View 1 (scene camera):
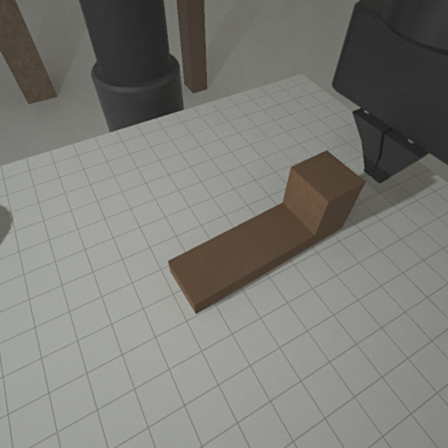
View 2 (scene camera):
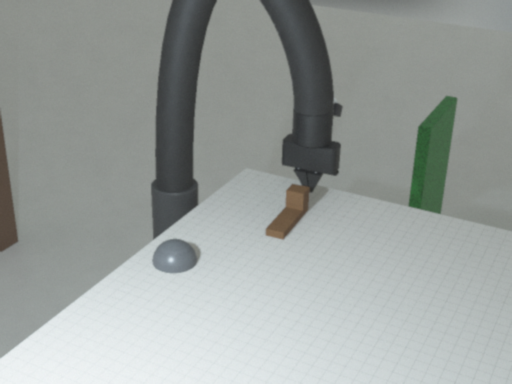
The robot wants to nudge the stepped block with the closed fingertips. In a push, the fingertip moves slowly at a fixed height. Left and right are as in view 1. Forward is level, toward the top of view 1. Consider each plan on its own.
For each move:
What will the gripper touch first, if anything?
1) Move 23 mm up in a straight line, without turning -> Nothing
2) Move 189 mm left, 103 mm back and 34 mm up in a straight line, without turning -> The stepped block
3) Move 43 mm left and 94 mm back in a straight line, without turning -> The stepped block
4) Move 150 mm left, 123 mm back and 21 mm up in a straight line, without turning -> The stepped block
